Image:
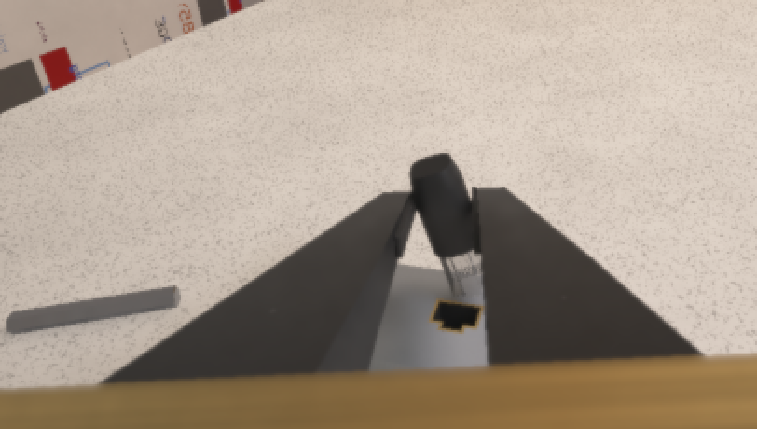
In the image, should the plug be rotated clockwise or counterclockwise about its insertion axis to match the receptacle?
clockwise
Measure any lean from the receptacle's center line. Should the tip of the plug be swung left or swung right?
It should be swung left.
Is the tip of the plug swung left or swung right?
It's swung right.
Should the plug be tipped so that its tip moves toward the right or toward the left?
Its tip should move toward the left.
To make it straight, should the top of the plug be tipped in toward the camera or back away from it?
It should be tipped 5 degrees in toward the camera.
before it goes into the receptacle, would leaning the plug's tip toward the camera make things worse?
yes
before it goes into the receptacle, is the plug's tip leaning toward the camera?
yes
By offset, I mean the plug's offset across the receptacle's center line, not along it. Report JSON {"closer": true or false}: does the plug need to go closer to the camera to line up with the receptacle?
{"closer": true}
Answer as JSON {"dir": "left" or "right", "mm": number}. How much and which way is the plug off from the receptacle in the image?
{"dir": "right", "mm": 5}
